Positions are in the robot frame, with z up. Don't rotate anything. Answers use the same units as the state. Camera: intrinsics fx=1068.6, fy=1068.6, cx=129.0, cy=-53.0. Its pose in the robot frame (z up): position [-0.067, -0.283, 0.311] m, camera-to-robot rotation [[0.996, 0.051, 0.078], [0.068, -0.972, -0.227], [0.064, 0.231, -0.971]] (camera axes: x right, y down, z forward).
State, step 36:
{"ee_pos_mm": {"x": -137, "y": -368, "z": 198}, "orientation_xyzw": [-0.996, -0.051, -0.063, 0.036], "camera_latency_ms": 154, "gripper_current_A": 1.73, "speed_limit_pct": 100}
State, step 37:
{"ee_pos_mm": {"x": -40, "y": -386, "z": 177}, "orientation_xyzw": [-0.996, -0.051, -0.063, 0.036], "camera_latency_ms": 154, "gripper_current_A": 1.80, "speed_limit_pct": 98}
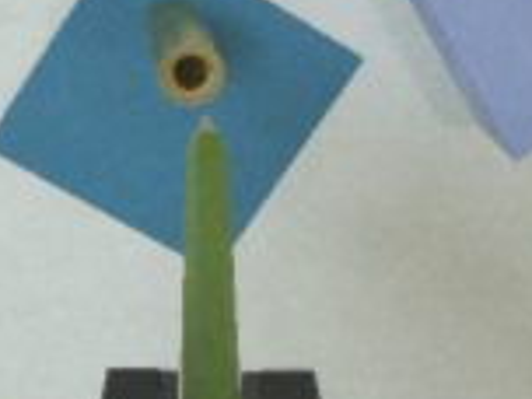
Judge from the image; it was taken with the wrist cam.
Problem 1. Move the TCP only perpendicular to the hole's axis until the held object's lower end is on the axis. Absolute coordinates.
{"x": -40, "y": -386, "z": 177}
